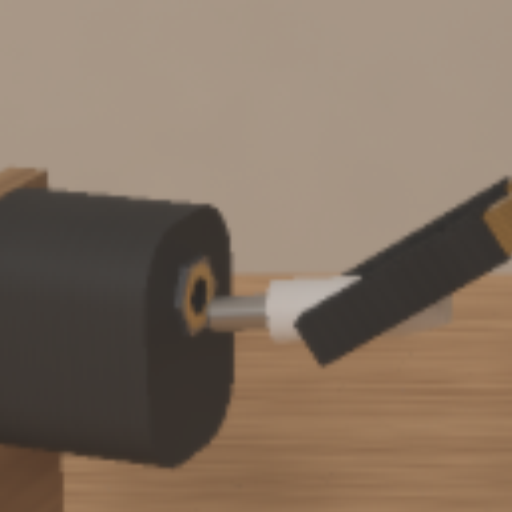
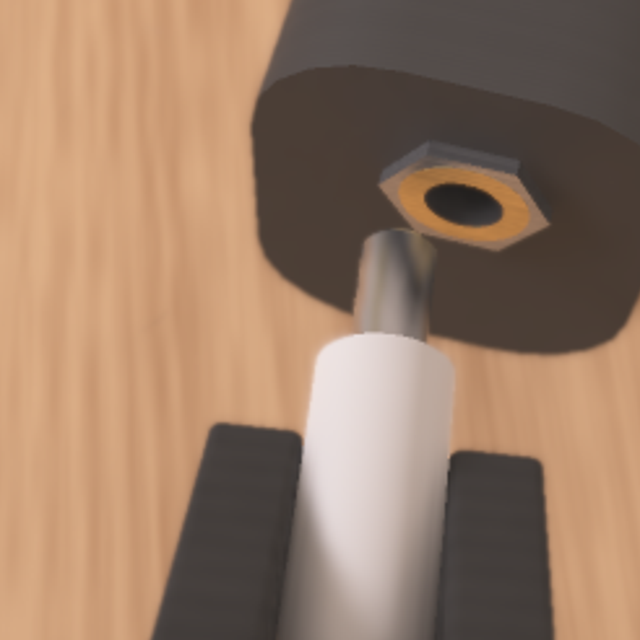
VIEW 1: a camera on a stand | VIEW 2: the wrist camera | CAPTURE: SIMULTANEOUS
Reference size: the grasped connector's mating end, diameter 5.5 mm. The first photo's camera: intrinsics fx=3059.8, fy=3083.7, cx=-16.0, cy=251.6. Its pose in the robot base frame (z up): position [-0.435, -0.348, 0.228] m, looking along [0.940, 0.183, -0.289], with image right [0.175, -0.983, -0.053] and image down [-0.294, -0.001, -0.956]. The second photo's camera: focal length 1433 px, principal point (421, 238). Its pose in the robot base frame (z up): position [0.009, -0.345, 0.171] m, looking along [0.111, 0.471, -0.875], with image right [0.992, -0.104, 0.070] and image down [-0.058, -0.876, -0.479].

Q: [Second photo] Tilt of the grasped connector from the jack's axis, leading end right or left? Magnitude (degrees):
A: Left, 7°
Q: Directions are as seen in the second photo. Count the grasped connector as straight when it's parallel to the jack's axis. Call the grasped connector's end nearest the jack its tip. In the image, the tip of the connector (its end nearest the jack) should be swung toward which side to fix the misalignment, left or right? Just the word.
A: right
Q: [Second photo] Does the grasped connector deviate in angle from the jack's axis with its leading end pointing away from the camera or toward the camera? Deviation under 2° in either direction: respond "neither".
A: Away
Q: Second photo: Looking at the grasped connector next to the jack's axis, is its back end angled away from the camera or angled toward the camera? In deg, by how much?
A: Toward, 7°
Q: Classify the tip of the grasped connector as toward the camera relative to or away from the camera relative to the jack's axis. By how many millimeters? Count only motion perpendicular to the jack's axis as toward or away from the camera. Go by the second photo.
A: Away, 1.7 mm
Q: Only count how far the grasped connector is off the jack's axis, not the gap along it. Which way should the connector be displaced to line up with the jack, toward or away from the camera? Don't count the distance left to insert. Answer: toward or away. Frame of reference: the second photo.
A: toward
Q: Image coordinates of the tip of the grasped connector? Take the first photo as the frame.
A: (209, 314)
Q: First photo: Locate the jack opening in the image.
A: (199, 296)
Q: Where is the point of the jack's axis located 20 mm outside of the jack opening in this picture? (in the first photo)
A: (315, 309)
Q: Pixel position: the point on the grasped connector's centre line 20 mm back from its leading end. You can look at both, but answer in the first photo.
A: (332, 309)
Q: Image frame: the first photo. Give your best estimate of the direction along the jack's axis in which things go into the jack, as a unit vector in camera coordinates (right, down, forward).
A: [-0.87, -0.10, 0.48]
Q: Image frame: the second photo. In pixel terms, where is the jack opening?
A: (463, 205)
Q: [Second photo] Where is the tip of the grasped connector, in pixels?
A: (400, 243)
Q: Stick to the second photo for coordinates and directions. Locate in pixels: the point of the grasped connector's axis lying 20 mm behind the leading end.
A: (372, 487)
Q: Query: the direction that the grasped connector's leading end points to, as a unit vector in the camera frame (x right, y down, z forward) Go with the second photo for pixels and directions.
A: [0.08, -0.81, 0.58]
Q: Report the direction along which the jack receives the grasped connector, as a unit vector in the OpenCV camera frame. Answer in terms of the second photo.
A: [0.22, -0.85, 0.48]
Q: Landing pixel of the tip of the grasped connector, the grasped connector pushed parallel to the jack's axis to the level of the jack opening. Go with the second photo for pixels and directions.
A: (411, 203)
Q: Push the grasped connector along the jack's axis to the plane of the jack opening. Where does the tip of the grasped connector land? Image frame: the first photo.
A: (188, 312)
